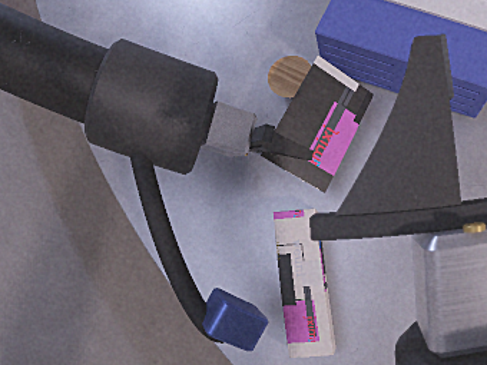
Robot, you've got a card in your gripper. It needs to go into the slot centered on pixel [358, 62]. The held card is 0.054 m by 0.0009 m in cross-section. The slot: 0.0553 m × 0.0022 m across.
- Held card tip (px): [346, 75]
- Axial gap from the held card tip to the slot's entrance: 1.3 cm
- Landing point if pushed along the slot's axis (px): [352, 61]
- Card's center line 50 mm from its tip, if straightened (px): [321, 133]

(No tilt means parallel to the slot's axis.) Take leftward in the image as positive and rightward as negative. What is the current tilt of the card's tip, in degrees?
-4°

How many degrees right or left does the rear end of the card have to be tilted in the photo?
4° right.

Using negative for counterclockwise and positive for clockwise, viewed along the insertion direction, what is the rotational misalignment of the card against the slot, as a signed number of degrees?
+31°

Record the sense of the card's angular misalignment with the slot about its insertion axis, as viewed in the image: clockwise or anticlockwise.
clockwise

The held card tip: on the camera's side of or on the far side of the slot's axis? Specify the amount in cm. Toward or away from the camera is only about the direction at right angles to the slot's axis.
Can't tell exactly from this view: somewhere between 0.4 cm to the camera's side and 0.7 cm to the far side. I'd look again from closer, or from another side.

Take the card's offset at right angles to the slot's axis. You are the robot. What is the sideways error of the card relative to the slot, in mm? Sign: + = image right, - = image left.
-5 mm

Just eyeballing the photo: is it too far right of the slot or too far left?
It's too far left.
